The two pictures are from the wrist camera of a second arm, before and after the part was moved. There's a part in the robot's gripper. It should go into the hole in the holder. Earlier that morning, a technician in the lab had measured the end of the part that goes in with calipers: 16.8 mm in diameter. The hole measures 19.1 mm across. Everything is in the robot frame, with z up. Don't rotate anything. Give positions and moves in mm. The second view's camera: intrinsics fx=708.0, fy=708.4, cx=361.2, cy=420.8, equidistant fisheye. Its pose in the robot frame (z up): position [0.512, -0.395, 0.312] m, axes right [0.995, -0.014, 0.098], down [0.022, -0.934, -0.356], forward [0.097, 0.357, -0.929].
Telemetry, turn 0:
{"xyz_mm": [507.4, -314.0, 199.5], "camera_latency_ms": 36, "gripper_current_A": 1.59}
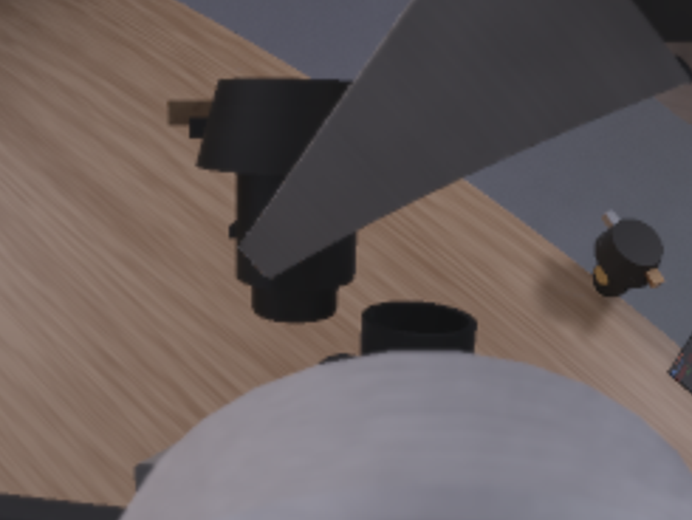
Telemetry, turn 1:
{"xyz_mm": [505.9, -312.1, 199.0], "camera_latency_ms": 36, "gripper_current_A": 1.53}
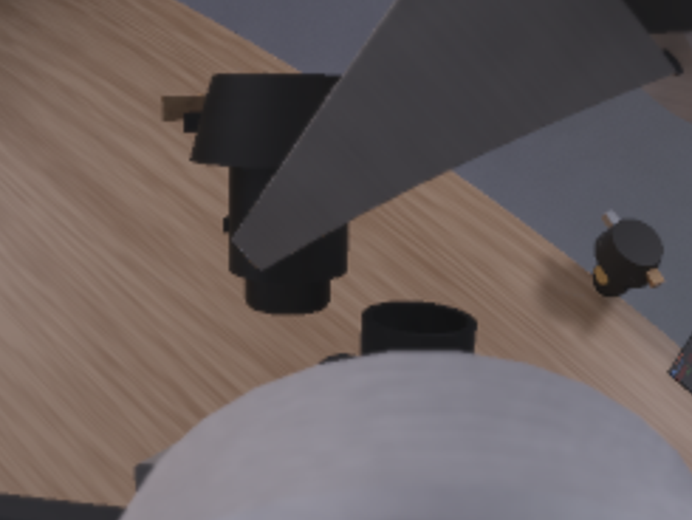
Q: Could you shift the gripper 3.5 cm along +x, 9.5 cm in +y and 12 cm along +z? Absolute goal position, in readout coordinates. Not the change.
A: [540.9, -217.1, 319.0]
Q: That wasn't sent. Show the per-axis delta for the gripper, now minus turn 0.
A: [-1.5, 1.9, -0.5]
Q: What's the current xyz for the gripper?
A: [505.9, -312.1, 199.0]
